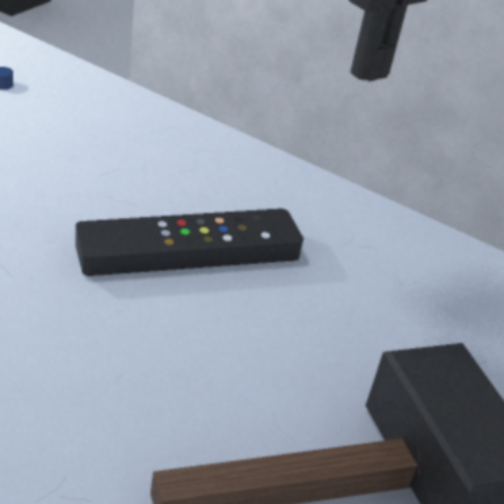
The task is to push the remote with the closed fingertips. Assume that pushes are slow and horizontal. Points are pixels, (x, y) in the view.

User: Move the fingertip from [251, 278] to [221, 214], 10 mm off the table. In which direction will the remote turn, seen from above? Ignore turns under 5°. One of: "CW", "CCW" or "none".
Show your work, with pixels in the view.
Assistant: In the view, it goes mostly up.
The center of mass is at [188, 241].
The push's line passes right of the center of mass.
Pushing up, right of the center of mass, turns it counterclockwise.
Answer: CCW
